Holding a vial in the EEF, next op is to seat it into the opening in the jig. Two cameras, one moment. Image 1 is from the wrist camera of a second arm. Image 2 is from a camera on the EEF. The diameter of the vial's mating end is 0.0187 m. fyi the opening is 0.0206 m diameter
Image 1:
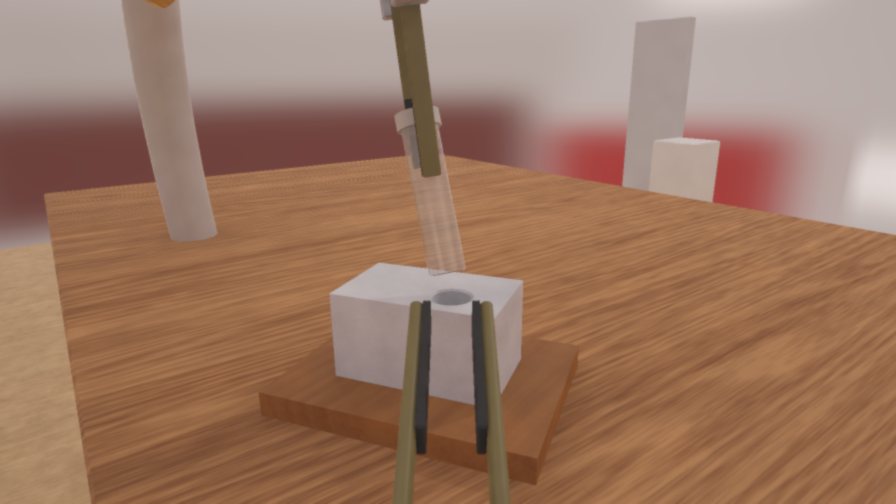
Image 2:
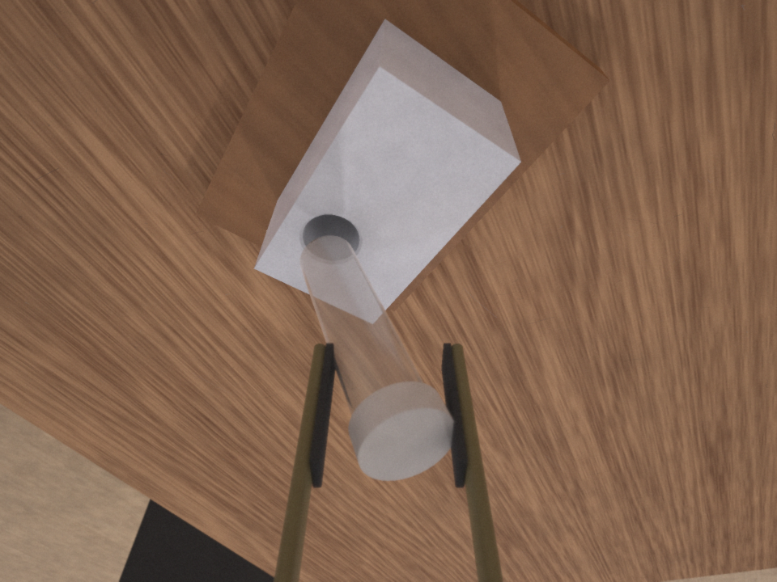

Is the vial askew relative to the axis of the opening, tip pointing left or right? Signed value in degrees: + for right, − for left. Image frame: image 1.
10.5
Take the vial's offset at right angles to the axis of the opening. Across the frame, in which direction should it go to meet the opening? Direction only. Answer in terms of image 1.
right
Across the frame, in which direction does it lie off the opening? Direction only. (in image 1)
left
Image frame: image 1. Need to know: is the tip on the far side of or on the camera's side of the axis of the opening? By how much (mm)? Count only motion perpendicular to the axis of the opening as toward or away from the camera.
camera's side, 0.2 mm
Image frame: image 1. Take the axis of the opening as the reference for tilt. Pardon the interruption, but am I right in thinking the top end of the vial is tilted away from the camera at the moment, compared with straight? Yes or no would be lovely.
Yes
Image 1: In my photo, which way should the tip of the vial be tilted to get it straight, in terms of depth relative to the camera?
Away from the camera
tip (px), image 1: [447, 272]
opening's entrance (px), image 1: [451, 296]
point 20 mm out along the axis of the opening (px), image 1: [451, 259]
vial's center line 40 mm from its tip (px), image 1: [432, 194]
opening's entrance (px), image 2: [330, 240]
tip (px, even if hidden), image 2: [326, 258]
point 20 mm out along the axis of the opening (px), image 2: [324, 276]
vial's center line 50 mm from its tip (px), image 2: [367, 352]
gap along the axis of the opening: 13.0 mm
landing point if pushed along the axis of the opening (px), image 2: [330, 236]
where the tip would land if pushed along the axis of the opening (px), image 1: [448, 297]
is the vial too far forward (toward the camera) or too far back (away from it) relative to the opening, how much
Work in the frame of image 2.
too far forward, 1.8 mm
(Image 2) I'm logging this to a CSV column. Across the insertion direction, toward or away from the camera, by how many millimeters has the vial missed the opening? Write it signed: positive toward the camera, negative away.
1.8
